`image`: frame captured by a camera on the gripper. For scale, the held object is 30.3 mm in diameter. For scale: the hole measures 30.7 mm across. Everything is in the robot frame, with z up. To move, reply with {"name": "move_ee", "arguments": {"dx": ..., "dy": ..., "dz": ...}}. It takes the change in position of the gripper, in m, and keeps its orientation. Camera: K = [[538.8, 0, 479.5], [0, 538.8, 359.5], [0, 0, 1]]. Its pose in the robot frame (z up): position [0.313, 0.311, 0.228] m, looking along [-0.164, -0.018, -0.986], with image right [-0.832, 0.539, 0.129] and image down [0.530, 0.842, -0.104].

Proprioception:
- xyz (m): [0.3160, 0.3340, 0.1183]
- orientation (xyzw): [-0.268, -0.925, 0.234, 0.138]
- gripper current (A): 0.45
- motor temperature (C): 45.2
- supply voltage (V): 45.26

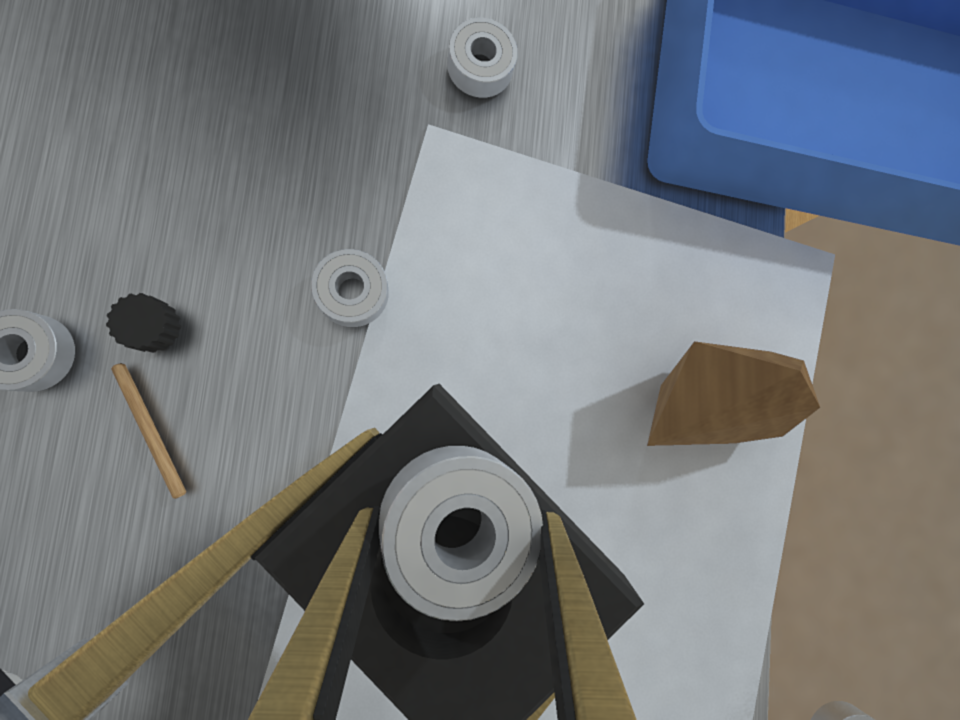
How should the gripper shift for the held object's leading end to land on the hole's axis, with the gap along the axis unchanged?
{"name": "move_ee", "arguments": {"dx": 0.0109, "dy": 0.0119, "dz": -0.0017}}

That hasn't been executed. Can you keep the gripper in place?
{"name": "move_ee", "arguments": {"dx": 0.0000, "dy": 0.0000, "dz": 0.0000}}
